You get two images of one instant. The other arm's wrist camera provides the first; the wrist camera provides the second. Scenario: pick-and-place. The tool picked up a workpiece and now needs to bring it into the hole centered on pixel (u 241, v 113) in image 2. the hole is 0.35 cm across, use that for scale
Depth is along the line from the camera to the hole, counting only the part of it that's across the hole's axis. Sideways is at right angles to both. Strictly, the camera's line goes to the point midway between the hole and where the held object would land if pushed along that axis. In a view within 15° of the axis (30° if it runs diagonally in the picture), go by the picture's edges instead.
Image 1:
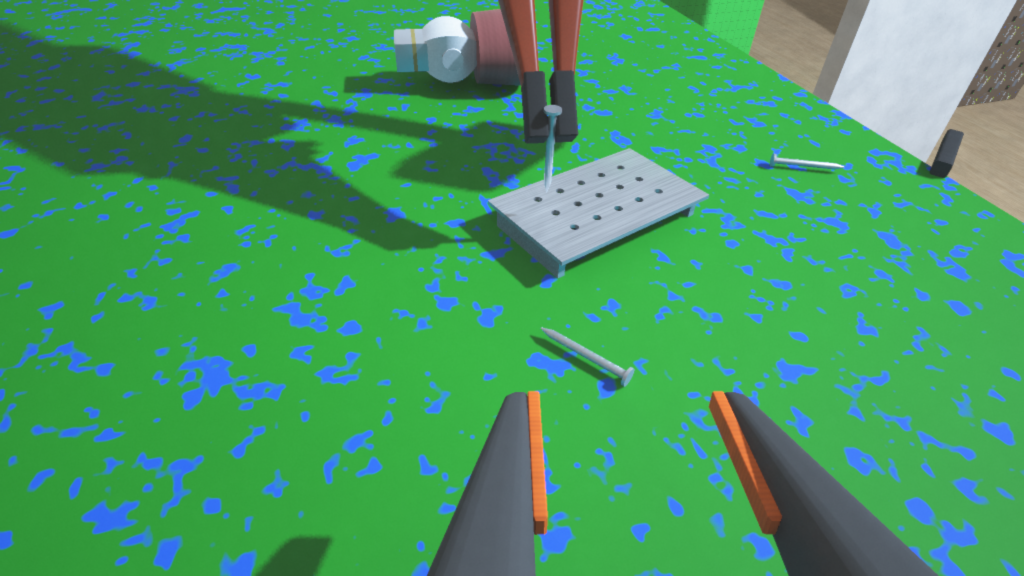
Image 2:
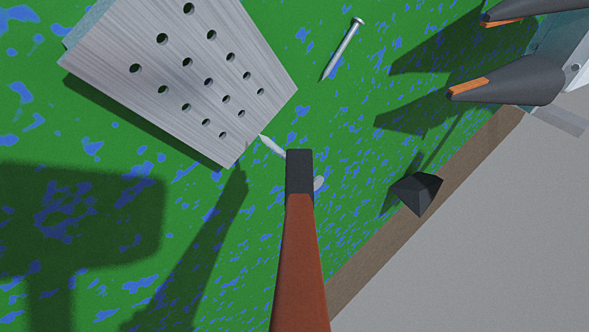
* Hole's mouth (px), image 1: (555, 212)
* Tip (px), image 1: (546, 192)
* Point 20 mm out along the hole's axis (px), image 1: (559, 165)
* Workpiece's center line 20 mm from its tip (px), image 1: (550, 142)
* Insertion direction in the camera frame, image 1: [-0.02, 0.74, 0.67]
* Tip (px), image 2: (258, 134)
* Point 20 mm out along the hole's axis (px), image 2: (275, 141)
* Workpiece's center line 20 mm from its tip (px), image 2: (293, 164)
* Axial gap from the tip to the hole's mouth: 9.6 mm
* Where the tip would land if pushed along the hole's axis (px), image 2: (243, 121)
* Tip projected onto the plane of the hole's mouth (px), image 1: (545, 213)
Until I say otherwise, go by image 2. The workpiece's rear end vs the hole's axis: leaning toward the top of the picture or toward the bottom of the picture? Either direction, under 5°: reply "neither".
neither
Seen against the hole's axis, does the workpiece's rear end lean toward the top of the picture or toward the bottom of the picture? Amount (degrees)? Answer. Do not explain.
0°
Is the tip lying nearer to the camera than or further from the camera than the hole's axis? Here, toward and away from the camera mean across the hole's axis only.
Further
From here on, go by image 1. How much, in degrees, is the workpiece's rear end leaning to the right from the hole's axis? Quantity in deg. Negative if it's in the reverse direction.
0
